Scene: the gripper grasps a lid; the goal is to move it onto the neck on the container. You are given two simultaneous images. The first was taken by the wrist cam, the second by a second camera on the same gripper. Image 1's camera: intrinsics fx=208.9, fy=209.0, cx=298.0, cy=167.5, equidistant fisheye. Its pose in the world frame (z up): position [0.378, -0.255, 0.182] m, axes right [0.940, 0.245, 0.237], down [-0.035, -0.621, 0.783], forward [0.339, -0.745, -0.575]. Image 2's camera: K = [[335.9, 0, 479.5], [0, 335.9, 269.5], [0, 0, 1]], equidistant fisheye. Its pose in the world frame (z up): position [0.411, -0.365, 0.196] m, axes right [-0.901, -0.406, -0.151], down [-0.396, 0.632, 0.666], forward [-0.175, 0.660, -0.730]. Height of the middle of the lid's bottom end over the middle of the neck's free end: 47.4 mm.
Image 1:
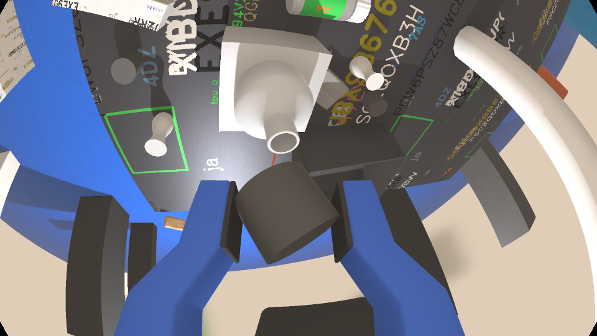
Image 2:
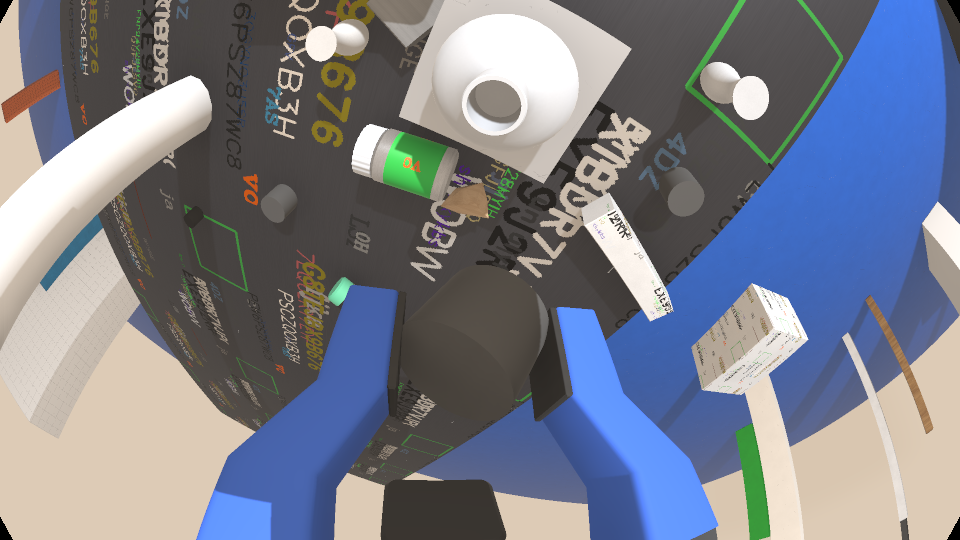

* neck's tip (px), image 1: (283, 143)
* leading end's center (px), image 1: (269, 188)
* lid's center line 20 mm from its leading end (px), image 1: (304, 241)
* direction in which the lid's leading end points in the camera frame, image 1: [-0.55, -0.73, 0.40]
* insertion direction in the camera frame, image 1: [-0.24, -0.78, 0.57]
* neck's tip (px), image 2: (493, 106)
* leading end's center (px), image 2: (495, 314)
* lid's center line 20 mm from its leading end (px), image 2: (449, 375)
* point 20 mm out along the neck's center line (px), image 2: (483, 126)
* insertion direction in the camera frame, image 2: [0.15, -0.67, 0.73]
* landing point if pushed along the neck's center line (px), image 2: (512, 204)
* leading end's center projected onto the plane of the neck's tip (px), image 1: (255, 102)
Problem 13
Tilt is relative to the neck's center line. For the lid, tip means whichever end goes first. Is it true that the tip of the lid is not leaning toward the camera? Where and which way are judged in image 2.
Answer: Yes
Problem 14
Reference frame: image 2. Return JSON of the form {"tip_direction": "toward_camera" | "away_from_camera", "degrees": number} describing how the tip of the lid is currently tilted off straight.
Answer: {"tip_direction": "away_from_camera", "degrees": 6}
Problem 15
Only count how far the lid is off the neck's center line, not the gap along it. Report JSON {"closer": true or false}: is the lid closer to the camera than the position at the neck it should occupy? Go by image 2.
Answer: {"closer": false}
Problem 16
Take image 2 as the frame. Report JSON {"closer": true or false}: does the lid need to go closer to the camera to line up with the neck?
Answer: {"closer": true}
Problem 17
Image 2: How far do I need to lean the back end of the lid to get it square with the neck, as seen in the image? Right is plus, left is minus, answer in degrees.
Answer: 20°
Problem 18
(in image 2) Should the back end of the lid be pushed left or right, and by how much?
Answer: Right, 20°
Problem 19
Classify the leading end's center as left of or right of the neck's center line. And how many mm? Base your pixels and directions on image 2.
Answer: right, 12.4 mm
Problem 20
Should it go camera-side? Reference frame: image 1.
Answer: No.
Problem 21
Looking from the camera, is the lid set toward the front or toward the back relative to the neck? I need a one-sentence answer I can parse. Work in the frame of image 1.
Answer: It is set toward the front.
